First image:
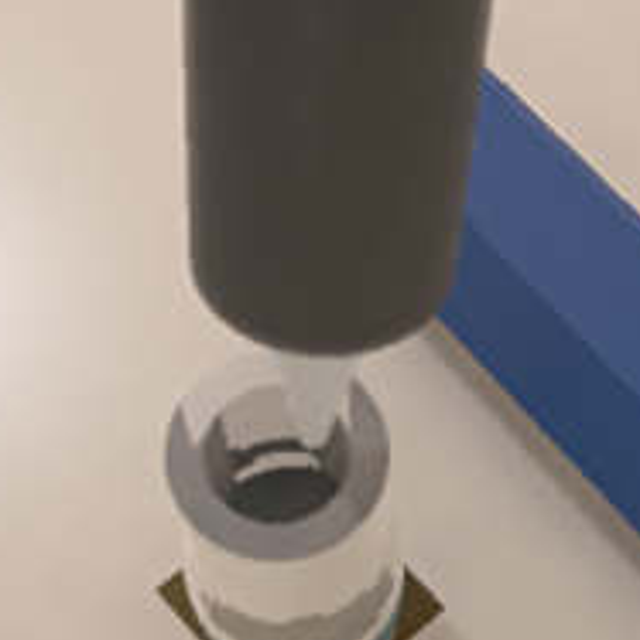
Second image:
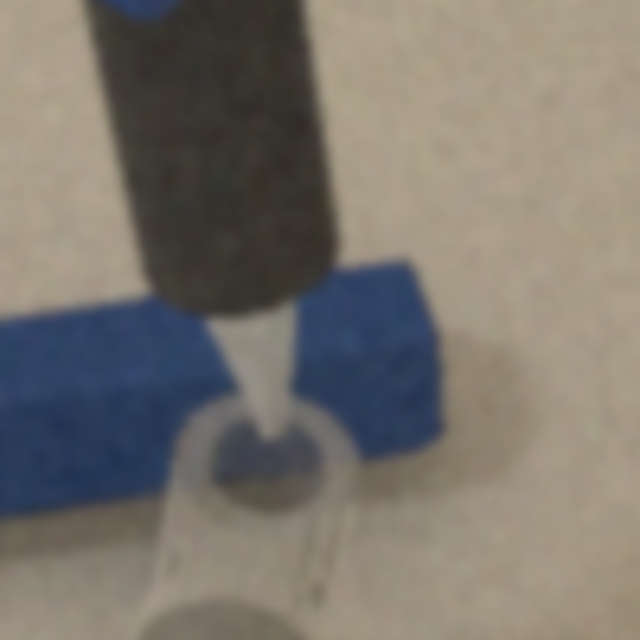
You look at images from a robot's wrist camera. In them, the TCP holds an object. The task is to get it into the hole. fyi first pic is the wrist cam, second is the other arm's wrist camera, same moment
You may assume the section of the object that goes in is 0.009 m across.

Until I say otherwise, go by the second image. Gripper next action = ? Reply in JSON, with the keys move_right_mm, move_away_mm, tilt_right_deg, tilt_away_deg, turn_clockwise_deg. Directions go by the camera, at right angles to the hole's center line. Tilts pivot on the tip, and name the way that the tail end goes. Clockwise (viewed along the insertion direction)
{"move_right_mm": 0.0, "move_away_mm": -2.6, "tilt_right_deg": 16, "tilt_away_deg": -8, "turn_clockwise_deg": 0}
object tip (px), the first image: [312, 437]
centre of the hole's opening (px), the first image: [276, 453]
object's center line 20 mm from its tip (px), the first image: [323, 240]
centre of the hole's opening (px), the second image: [267, 465]
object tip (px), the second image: [274, 431]
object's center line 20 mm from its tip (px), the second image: [239, 241]
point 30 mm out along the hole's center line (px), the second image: [316, 220]
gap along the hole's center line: 1 mm
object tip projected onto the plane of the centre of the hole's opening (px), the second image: [272, 441]
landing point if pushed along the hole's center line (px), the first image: [313, 443]
